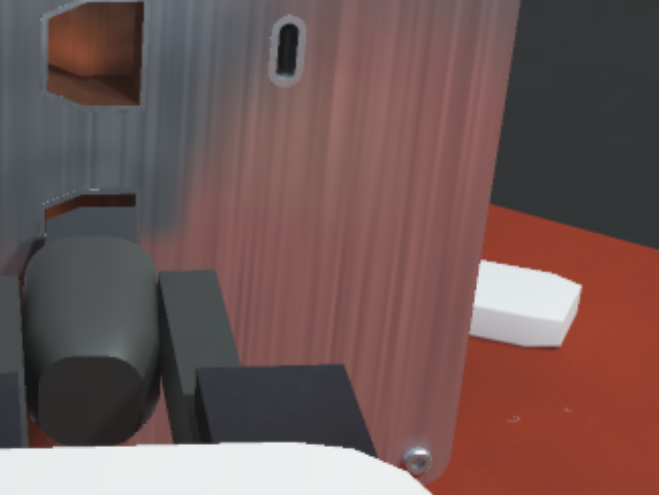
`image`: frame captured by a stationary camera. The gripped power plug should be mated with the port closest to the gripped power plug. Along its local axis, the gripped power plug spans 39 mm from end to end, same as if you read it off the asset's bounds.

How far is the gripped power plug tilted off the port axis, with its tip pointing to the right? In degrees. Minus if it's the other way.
4
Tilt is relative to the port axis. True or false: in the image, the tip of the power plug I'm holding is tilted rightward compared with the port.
True
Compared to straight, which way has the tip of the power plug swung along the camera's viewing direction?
Toward the camera
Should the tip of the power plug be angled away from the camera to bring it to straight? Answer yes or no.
yes
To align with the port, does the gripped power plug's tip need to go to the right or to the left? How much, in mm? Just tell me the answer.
0.0 mm
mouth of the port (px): (89, 241)
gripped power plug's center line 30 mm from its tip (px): (90, 363)
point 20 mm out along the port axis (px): (97, 299)
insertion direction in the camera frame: [0.03, -0.53, 0.85]
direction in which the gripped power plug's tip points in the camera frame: [0.08, -0.63, 0.77]
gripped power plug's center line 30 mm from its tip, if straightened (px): (102, 340)
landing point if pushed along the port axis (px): (89, 241)
